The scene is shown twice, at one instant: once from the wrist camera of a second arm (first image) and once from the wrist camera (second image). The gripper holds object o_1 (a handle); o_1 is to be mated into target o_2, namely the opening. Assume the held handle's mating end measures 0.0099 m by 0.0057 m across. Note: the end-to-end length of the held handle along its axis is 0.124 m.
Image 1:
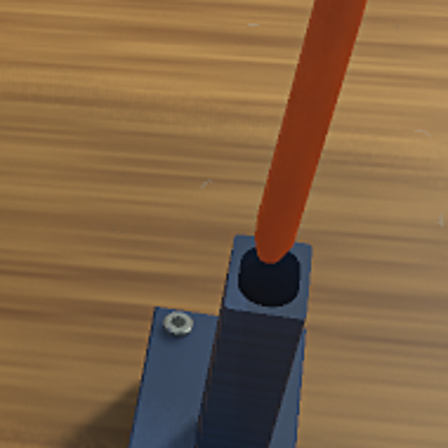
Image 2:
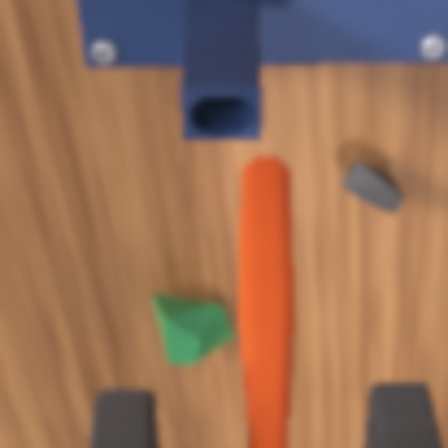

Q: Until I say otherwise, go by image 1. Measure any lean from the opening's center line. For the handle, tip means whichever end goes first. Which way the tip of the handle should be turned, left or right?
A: It should be turned to the right.
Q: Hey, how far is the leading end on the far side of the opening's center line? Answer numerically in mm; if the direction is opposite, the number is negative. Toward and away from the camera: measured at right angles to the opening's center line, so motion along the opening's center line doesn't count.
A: -8.9
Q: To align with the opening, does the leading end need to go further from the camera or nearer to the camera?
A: Further
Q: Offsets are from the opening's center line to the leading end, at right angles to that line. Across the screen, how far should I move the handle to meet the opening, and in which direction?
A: 0.9 mm to the right
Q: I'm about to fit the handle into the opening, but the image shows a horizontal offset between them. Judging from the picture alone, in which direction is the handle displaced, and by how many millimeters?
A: Left, 0.9 mm.
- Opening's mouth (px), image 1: [269, 275]
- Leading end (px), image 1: [269, 249]
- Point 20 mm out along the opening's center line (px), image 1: [291, 182]
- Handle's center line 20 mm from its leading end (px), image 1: [300, 143]
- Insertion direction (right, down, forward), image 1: [0.04, 0.61, 0.79]
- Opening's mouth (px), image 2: [222, 115]
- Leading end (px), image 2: [265, 162]
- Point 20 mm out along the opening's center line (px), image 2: [221, 173]
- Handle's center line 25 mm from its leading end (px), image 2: [266, 240]
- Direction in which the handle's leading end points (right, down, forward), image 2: [0.02, -0.67, 0.74]
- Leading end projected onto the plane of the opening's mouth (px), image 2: [263, 121]
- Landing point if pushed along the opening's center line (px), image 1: [254, 314]
